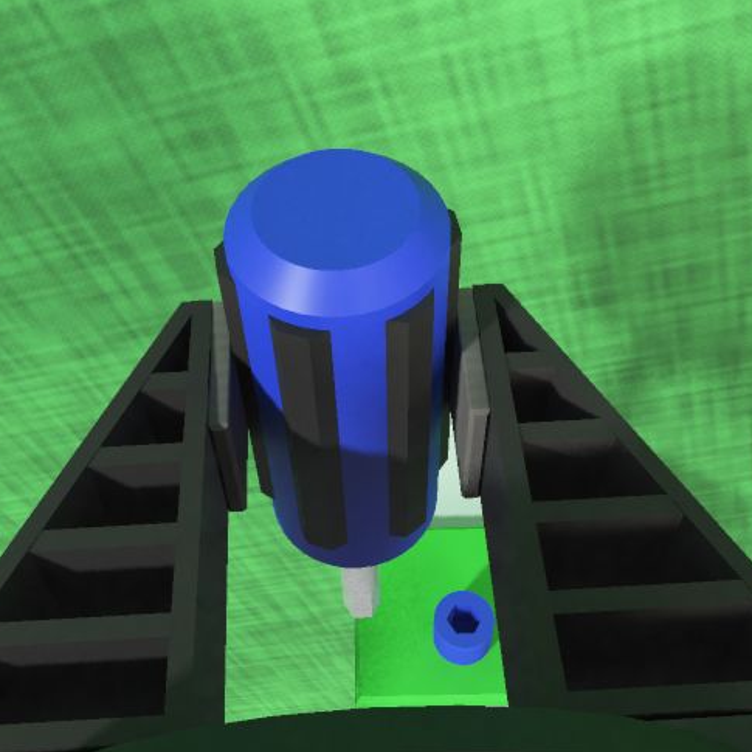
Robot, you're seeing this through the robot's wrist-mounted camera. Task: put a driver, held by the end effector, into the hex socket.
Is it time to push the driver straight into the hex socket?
No. Roll the driver 2.3° clockwise, as seen from its rear end. Move the driver 17.4 mm right and 8.0 mm farther from the camera. Then guide it straight in.

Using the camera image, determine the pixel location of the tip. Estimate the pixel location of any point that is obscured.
(362, 603)

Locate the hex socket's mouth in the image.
(464, 618)

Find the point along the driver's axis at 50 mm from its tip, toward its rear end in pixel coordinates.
(351, 438)

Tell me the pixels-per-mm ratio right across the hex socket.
5.6

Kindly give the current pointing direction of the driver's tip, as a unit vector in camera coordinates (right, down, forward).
[0.04, 0.63, 0.77]

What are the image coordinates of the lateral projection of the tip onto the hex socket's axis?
(470, 562)

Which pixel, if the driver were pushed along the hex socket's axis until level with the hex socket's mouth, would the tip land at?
(365, 656)

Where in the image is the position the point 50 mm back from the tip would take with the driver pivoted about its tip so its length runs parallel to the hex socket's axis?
(351, 435)

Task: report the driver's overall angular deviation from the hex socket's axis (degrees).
0.5°
